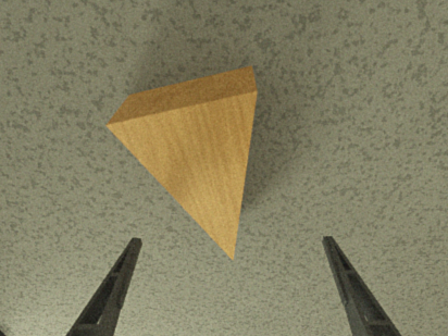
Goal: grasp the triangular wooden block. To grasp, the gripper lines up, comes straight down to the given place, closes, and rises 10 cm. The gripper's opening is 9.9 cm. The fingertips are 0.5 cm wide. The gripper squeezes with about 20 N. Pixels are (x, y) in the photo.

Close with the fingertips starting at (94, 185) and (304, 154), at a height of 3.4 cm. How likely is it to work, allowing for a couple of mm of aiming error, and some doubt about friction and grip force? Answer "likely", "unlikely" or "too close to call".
too close to call
